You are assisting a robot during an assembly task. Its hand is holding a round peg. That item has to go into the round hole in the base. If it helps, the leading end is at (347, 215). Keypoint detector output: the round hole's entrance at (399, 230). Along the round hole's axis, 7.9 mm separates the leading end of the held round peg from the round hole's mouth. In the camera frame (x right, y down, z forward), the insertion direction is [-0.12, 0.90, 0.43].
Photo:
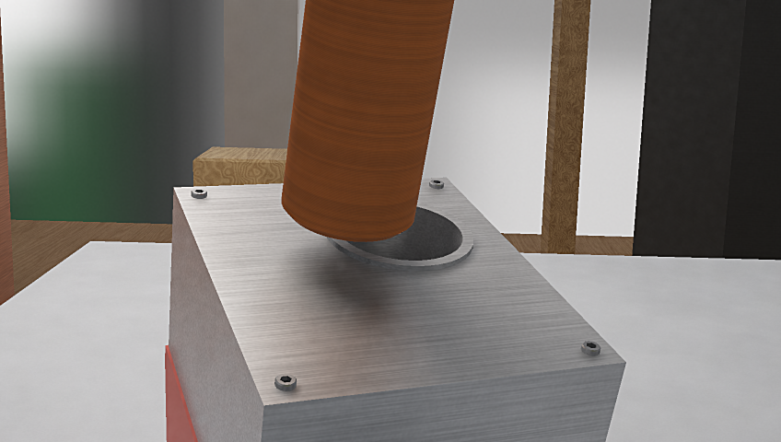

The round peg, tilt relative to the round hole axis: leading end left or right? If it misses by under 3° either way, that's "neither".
neither
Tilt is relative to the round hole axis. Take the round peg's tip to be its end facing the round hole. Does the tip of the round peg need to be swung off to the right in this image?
Yes.
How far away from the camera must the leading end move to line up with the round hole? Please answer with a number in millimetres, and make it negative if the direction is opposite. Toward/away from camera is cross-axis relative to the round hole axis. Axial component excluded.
12.1
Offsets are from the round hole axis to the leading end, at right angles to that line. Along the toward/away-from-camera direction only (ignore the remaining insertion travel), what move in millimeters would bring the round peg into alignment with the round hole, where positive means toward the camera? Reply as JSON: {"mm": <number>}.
{"mm": -12.1}
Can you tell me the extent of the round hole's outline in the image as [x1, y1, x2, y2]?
[336, 202, 462, 260]
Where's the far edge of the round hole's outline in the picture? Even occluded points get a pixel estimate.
(401, 203)
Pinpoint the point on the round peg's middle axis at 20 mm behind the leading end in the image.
(359, 135)
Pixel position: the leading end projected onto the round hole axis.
(403, 201)
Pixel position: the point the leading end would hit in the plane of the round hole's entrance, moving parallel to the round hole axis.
(343, 245)
